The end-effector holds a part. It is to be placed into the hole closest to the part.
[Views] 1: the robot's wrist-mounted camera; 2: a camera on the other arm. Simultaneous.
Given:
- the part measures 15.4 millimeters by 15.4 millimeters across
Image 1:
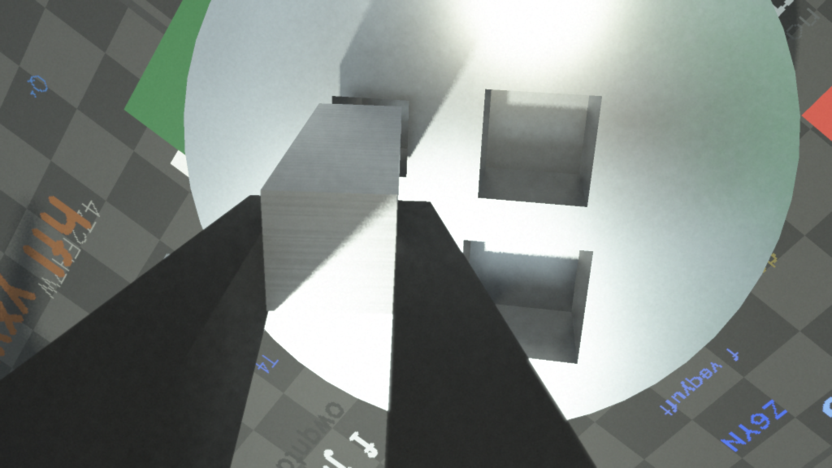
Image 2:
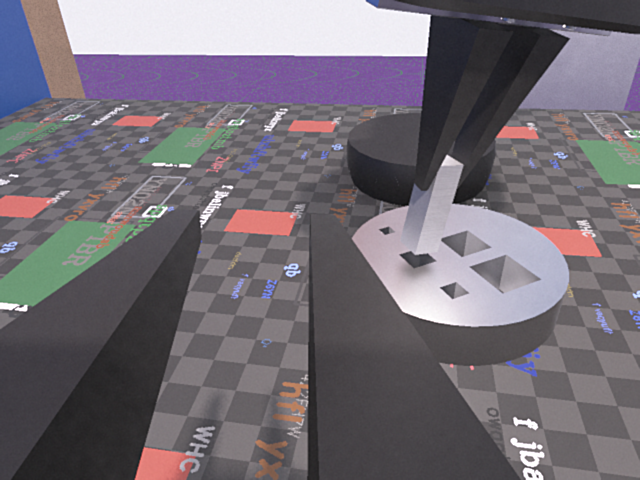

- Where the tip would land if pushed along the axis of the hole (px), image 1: (369, 136)
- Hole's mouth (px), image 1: (369, 137)
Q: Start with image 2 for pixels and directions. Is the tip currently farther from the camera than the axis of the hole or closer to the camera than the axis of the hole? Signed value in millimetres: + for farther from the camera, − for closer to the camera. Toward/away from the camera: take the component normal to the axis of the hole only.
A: +0.1
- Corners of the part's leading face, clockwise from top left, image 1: (319, 103), (401, 106), (399, 184), (320, 182)
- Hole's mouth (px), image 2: (417, 257)
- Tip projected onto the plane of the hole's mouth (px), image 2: (417, 257)
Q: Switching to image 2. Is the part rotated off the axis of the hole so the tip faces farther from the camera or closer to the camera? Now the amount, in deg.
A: 5 deg closer
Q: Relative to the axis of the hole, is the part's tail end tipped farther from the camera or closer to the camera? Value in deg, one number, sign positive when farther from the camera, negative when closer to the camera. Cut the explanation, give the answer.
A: +5
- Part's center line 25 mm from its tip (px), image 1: (349, 184)
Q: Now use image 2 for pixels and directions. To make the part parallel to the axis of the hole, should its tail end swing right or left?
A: Left
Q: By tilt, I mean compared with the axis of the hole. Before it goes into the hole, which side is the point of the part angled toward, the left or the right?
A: It's angled toward the left.
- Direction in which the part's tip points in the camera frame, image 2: [-0.14, 0.86, 0.49]
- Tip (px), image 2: (418, 246)
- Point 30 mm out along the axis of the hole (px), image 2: (421, 212)
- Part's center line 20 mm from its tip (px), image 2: (427, 215)
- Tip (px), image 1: (360, 145)
